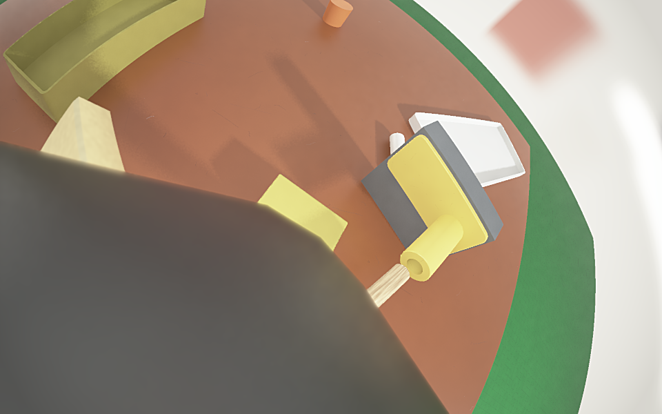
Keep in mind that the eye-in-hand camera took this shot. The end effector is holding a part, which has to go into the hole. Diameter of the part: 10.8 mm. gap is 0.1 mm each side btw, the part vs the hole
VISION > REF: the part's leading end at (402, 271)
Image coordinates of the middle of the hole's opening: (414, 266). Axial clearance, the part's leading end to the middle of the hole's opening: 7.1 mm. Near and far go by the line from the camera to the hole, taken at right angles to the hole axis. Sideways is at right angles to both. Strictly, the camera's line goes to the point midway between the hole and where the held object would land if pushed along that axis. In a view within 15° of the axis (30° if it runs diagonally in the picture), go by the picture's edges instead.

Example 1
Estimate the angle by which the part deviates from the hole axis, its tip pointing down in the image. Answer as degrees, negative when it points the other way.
1
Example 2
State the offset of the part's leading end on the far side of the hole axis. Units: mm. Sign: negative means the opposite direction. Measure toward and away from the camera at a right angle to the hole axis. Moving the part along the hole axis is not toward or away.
1.1
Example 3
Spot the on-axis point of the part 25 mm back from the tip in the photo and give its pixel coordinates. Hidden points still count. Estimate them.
(372, 298)
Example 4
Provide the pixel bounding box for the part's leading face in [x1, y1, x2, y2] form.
[396, 264, 409, 277]
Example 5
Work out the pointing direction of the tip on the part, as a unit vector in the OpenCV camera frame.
[0.74, -0.42, 0.52]
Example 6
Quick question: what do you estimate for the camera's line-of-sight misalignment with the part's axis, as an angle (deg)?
54°
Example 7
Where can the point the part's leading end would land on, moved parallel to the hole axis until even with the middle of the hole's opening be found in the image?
(410, 263)
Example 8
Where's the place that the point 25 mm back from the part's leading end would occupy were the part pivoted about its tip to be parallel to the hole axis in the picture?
(373, 299)
